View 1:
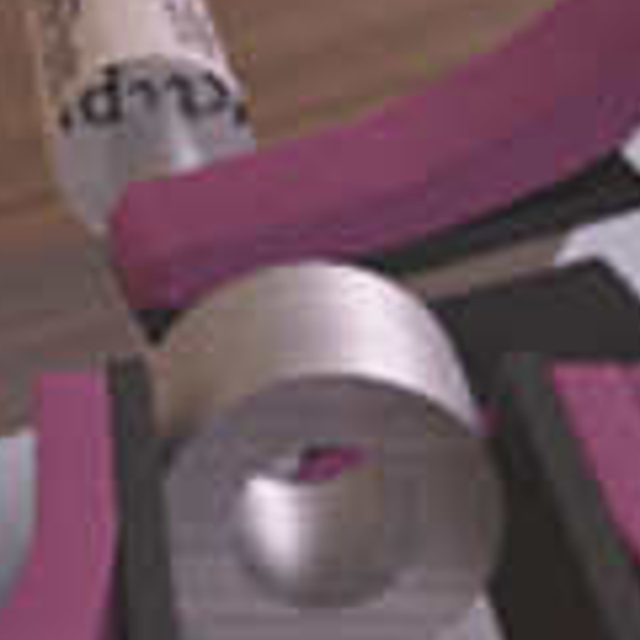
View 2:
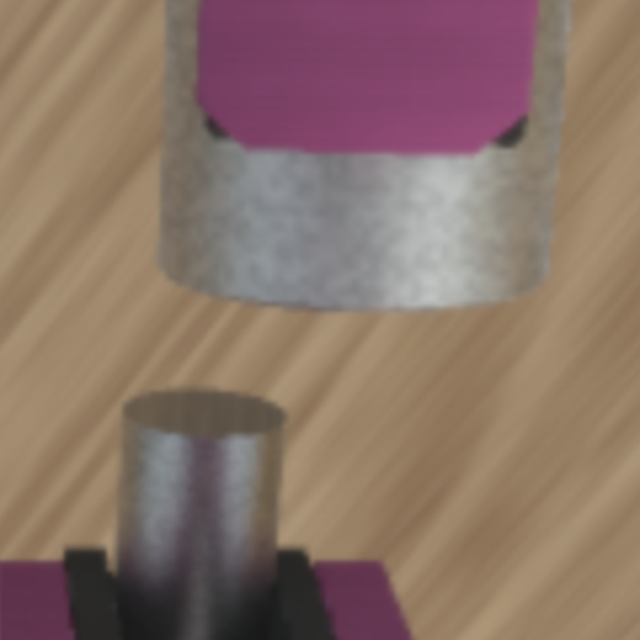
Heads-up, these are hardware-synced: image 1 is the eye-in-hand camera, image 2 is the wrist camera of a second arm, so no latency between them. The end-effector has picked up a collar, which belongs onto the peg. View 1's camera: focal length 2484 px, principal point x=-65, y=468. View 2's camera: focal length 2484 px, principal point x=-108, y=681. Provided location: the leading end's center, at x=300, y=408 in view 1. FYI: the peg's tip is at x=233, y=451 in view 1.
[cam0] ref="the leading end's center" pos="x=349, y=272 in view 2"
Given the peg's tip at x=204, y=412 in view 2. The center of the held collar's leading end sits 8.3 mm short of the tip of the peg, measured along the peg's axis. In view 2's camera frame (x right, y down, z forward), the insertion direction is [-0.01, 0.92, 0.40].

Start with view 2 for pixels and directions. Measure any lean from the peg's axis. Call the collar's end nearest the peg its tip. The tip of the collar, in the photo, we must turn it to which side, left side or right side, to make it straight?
left
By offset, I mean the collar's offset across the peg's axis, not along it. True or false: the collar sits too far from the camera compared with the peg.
False
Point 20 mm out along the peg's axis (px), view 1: x=277, y=616
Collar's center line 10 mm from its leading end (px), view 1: x=320, y=494
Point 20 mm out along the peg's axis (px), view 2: x=231, y=4
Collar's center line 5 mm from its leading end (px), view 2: x=356, y=166
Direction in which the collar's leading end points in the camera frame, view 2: [0.01, 0.93, 0.36]
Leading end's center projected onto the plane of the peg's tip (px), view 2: x=335, y=439
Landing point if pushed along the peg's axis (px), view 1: x=280, y=349
